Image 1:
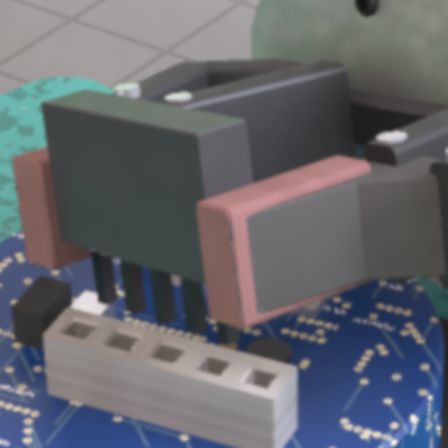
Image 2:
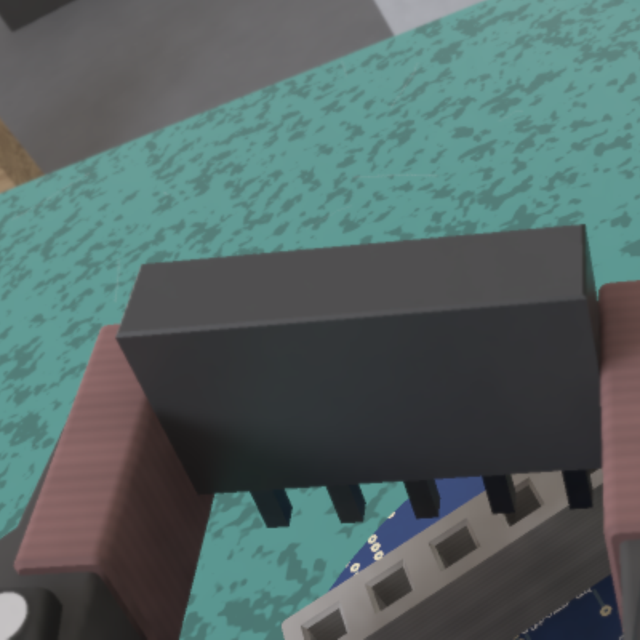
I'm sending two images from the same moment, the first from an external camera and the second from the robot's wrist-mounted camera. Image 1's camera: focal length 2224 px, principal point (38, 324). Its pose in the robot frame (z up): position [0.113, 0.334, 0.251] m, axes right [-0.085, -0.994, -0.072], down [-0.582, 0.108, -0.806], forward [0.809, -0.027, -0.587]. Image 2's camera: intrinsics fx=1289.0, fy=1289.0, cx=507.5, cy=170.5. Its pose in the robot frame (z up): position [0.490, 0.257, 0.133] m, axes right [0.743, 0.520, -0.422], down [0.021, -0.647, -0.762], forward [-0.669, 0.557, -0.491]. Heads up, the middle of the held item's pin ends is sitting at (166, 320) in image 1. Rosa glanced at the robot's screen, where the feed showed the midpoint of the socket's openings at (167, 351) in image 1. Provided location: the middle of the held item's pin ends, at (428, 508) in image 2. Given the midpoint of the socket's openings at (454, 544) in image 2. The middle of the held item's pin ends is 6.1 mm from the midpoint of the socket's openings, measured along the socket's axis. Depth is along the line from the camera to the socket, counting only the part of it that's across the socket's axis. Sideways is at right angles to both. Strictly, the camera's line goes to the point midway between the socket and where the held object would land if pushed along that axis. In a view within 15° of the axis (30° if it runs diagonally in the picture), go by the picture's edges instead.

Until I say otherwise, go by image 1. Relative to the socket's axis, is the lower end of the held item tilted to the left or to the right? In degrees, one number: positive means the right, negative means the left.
5
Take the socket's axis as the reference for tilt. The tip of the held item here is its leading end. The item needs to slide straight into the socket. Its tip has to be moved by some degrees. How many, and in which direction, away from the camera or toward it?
17 degrees, away from the camera.
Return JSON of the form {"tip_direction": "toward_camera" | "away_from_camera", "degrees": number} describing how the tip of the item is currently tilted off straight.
{"tip_direction": "toward_camera", "degrees": 17}
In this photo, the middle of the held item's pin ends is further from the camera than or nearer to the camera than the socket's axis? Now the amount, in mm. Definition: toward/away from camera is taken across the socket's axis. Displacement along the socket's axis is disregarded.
0 mm
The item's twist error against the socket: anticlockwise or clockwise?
The twist error is clockwise.
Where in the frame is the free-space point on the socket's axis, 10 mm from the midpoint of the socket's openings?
(165, 300)
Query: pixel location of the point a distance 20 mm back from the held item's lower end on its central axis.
(150, 199)
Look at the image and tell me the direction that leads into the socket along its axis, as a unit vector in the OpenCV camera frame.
[0.07, 0.81, 0.59]
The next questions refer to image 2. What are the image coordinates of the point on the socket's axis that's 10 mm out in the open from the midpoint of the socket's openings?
(410, 483)
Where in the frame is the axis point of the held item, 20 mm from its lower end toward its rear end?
(386, 384)
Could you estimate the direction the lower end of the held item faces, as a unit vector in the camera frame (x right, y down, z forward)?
[0.16, 0.75, 0.64]
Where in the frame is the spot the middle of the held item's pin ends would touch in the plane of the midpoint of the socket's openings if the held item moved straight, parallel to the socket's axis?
(454, 544)
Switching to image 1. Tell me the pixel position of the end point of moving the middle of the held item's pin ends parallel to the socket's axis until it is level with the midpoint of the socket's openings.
(167, 351)
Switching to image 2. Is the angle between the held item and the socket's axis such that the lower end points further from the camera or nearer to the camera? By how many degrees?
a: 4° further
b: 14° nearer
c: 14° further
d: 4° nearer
c
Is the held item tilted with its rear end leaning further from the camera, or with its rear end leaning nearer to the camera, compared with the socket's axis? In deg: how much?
nearer, 14°
